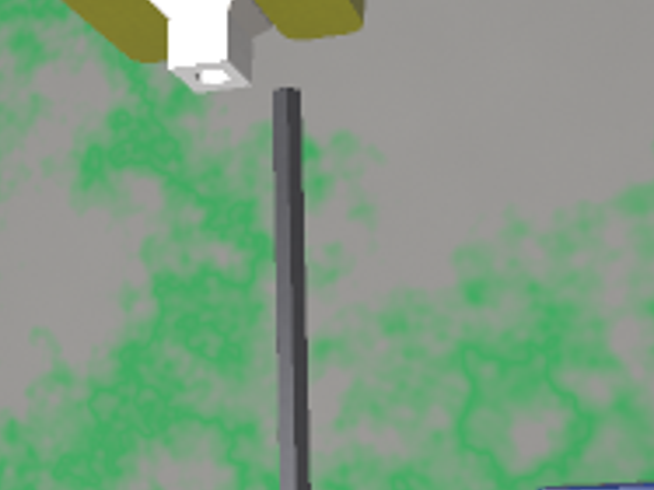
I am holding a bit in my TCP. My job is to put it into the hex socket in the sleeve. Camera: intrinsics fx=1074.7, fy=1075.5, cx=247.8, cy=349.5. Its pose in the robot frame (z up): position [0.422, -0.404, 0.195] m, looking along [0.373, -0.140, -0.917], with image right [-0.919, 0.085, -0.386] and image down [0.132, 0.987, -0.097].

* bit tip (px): (286, 92)
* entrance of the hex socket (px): (210, 76)
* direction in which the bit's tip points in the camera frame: [-0.01, -0.99, 0.16]
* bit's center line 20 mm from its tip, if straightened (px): (282, 303)
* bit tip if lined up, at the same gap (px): (210, 101)
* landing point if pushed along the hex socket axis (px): (286, 67)
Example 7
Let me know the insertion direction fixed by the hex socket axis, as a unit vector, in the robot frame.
[-0.09, -0.99, -0.05]
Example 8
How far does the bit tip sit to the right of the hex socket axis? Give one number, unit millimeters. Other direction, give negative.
7.2
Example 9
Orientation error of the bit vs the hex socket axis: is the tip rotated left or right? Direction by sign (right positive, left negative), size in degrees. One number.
-2.1
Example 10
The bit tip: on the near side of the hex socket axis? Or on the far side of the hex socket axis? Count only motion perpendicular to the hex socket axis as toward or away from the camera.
near side
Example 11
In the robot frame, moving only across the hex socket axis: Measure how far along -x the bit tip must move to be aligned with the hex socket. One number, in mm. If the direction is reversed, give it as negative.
-7.6
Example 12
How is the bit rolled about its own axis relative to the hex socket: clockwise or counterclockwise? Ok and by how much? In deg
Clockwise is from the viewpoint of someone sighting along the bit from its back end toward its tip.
Can't tell exactly from this view: probably between 51.0° clockwise and 1.0° clockwise. A closer look or another angle would help.
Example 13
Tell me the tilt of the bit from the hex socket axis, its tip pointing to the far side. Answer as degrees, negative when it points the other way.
0.8
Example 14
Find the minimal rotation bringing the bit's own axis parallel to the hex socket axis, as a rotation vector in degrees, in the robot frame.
[0, 0, -2]
